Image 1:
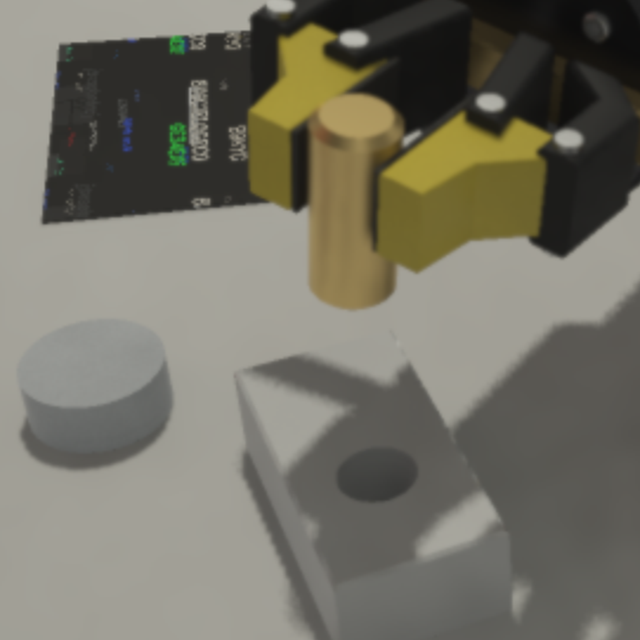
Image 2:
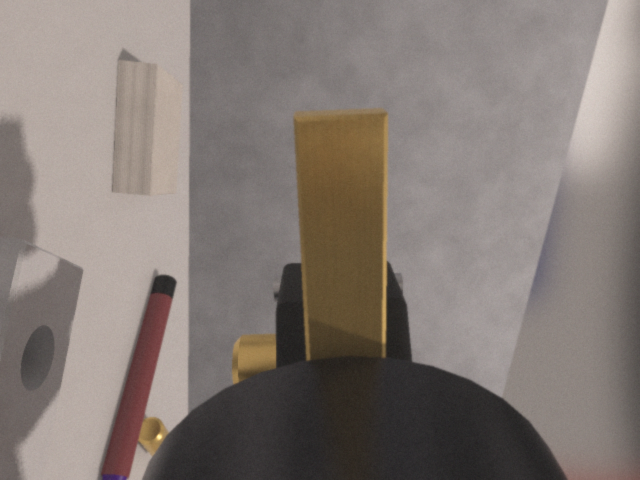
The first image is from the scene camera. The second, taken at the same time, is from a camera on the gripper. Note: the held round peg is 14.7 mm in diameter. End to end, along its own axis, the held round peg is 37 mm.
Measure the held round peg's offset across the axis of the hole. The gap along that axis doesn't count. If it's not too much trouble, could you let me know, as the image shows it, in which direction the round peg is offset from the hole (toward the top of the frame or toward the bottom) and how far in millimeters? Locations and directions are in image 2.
Toward the top of the frame, 1.6 mm

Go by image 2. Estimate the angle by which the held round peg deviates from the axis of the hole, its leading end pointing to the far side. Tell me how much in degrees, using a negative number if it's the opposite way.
+4

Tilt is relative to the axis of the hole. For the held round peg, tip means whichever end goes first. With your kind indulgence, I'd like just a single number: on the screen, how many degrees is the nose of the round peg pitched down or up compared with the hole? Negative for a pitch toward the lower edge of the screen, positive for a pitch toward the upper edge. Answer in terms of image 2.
-6°
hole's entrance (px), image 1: (377, 474)
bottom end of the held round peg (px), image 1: (352, 287)
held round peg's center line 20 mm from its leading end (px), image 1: (354, 197)
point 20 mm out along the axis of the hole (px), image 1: (368, 394)
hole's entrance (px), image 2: (38, 357)
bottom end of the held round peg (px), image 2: (236, 365)
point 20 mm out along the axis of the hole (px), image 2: (124, 364)
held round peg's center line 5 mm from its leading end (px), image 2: (257, 365)
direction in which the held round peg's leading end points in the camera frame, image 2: [-1.00, 0.04, 0.00]
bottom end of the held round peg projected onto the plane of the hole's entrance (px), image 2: (42, 350)
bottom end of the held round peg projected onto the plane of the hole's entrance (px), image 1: (374, 481)

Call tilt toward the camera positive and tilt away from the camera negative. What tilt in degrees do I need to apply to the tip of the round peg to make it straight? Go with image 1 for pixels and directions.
+5°

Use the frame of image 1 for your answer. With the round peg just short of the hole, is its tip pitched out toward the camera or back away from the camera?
Back away from the camera
